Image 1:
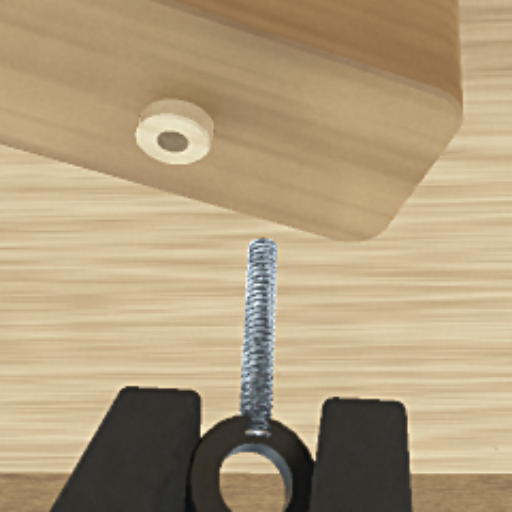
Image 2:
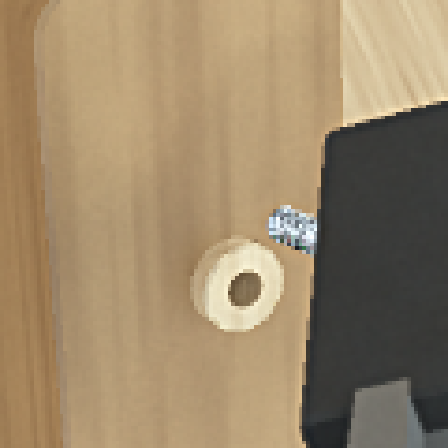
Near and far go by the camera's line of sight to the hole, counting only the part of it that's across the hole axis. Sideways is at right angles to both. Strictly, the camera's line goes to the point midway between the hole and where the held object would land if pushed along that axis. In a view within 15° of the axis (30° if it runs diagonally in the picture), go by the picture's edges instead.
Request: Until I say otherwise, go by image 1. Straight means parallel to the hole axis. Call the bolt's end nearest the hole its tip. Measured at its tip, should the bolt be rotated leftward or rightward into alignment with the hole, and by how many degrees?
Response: Rightward, 5°

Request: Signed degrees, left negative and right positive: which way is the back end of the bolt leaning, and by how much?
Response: +5°

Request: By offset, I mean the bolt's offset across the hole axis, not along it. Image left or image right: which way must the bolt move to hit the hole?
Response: Image left

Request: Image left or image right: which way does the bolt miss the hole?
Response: Image right

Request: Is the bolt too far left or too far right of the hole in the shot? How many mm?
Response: Right, 15 mm
